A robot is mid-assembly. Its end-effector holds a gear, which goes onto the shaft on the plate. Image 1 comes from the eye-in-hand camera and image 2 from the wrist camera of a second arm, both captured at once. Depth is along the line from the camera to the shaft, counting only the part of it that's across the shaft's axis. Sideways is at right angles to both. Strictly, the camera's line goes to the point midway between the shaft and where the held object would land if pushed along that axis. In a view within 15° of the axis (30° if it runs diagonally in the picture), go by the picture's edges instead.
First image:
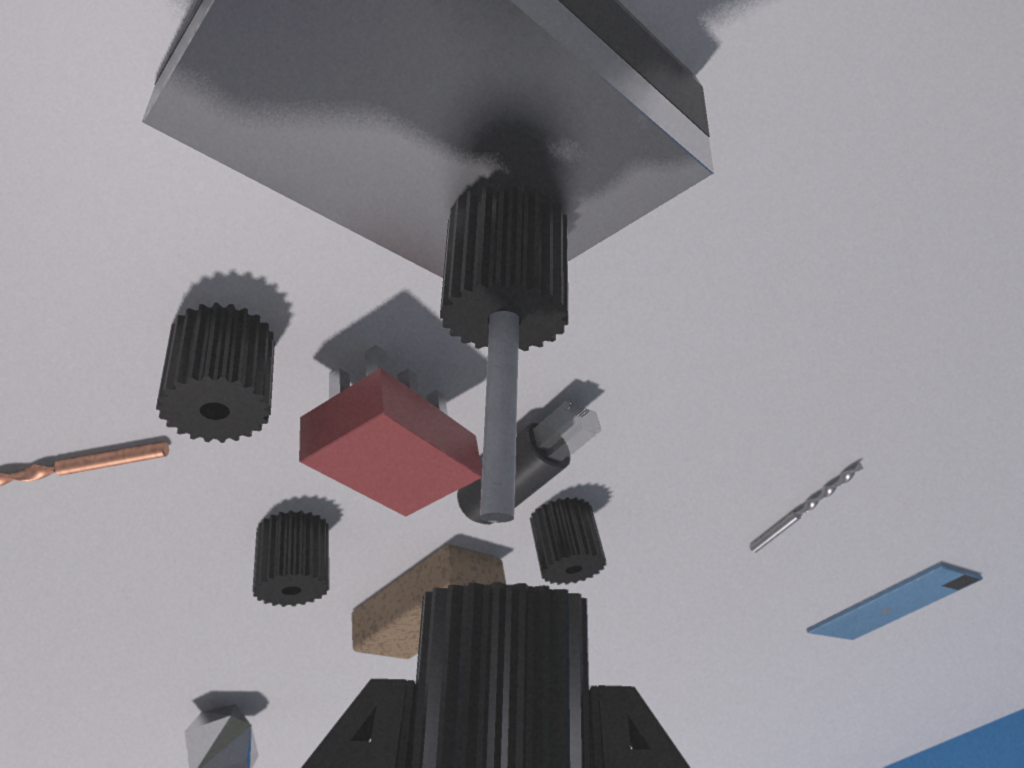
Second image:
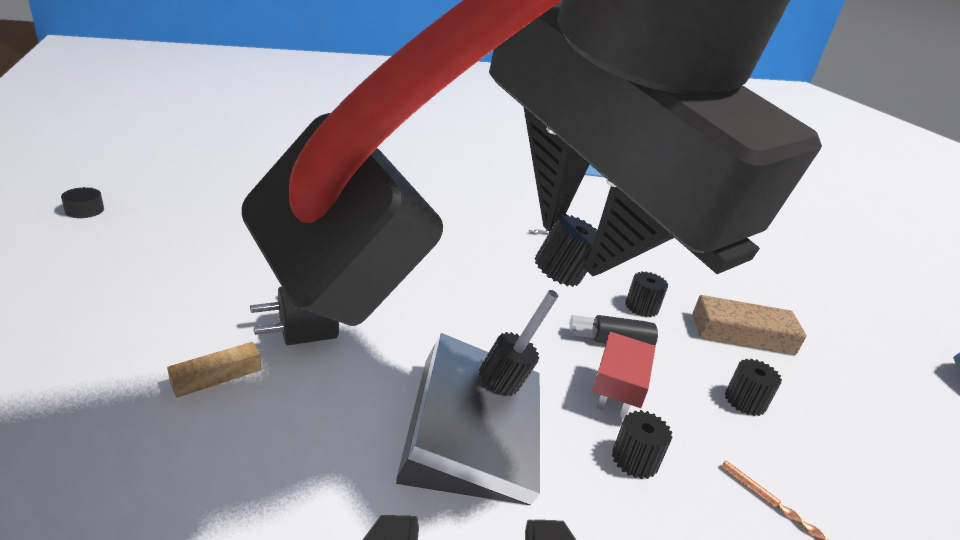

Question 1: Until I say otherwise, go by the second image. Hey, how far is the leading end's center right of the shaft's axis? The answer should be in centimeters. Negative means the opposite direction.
-0.42
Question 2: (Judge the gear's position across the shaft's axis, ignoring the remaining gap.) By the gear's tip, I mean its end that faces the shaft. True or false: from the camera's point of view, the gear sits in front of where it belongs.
True
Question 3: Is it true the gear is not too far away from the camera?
Yes
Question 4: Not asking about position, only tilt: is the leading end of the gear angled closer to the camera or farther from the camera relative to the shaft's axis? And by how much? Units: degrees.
0 degrees
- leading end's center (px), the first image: (505, 600)
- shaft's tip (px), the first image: (497, 517)
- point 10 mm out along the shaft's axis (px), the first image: (494, 584)
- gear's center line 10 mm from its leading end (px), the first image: (502, 678)
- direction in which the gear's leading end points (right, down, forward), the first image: [0.03, -0.89, 0.46]
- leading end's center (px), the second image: (557, 269)
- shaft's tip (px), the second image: (553, 293)
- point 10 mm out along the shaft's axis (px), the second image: (564, 276)
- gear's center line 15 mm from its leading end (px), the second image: (574, 242)
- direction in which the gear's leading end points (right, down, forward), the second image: [-0.41, 0.76, 0.50]
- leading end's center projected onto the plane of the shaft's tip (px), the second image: (543, 292)
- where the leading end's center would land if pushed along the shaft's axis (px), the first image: (507, 507)
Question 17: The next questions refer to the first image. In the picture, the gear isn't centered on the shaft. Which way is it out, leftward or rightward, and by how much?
Rightward, 1.6 mm
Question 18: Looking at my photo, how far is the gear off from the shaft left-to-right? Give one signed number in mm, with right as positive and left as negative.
+1.6 mm
